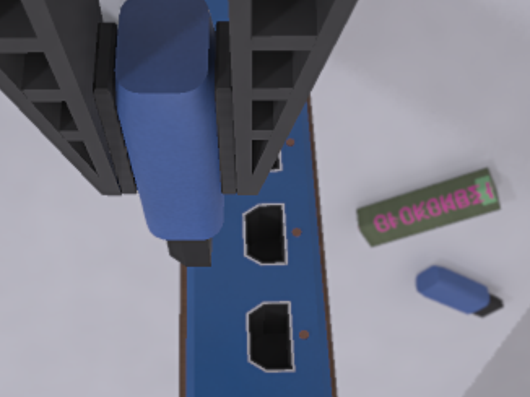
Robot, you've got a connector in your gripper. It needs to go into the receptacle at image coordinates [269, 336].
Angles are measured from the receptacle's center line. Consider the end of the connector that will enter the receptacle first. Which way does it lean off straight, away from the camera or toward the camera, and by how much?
Away from the camera, 8.0°

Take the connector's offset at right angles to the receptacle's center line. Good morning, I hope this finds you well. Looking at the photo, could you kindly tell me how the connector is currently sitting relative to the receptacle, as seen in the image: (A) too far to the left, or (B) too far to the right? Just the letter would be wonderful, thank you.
A

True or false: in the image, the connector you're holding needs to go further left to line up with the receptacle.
False

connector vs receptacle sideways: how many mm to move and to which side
14.3 mm, right

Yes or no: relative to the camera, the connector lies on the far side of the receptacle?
Yes

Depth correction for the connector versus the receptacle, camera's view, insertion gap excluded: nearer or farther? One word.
nearer
